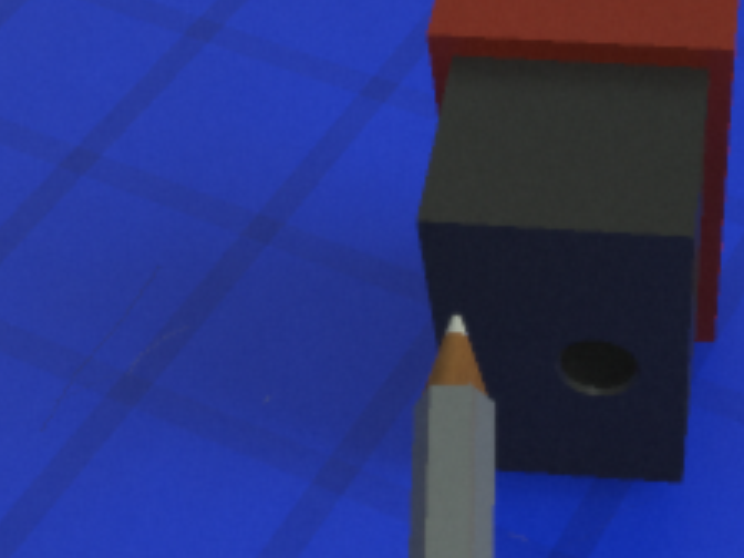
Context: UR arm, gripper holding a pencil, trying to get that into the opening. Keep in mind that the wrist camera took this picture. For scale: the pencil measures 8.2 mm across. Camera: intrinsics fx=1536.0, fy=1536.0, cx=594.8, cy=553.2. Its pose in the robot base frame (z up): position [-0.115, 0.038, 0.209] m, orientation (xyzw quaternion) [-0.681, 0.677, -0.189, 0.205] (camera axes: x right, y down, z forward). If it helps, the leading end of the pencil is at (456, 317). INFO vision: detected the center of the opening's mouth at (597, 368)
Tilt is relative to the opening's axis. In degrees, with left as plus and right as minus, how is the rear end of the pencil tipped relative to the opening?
-7.7°

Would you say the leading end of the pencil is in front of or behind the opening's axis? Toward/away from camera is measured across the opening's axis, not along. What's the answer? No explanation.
In front

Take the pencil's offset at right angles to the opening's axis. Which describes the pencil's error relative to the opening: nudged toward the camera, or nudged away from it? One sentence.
It's nudged toward the camera.

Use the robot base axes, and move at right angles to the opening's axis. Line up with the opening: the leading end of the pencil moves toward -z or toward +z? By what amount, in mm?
-z, 20.1 mm

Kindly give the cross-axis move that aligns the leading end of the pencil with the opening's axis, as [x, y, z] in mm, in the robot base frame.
[-1.2, -13.3, -20.1]

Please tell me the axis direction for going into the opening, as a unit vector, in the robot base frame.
[1.00, -0.09, 0.00]

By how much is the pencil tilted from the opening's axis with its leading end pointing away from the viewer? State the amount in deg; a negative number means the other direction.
-4.8

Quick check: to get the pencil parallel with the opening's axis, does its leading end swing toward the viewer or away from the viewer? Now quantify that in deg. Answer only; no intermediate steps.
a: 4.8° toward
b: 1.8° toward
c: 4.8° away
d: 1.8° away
c

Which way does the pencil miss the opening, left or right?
left

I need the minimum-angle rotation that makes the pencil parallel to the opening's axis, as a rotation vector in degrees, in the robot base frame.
[1, 6, -7]

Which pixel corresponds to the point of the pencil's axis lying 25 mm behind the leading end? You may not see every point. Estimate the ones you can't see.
(451, 530)

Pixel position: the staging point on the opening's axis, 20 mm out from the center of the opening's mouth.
(579, 508)

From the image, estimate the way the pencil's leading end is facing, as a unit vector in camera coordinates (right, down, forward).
[-0.02, -0.89, 0.45]

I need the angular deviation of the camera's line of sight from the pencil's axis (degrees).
54.8°

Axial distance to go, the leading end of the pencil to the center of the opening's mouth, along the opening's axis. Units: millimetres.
10.6 mm

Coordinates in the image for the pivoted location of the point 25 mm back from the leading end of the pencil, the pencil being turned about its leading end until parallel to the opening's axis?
(417, 516)
